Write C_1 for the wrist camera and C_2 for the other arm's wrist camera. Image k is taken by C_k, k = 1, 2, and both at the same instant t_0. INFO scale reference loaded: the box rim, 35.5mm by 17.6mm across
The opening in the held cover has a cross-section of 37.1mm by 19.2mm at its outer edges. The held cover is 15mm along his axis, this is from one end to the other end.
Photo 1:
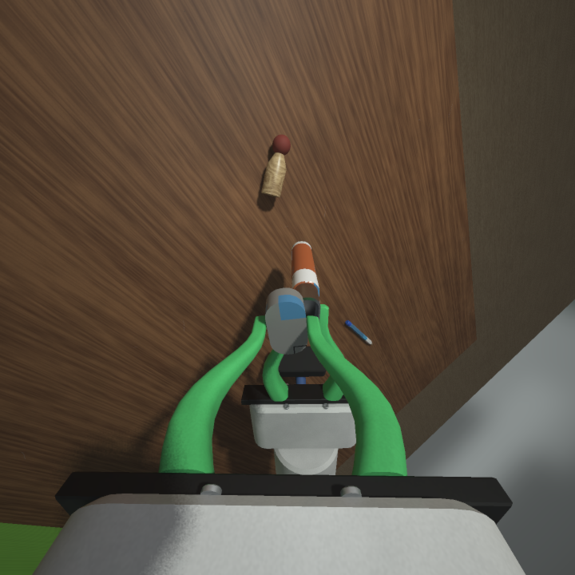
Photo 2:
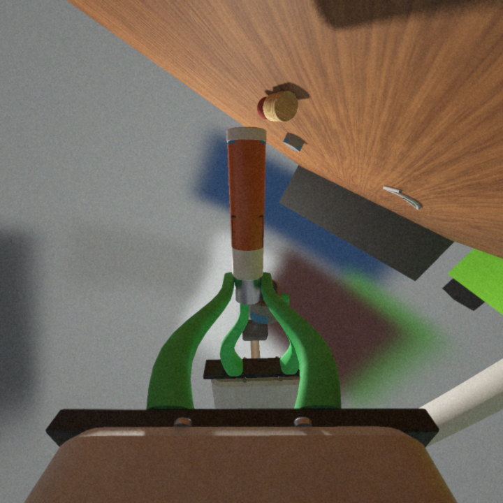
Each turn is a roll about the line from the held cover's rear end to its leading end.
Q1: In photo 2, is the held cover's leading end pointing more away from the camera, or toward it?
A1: toward

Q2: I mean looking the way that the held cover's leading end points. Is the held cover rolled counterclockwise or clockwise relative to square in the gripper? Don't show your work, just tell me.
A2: counterclockwise
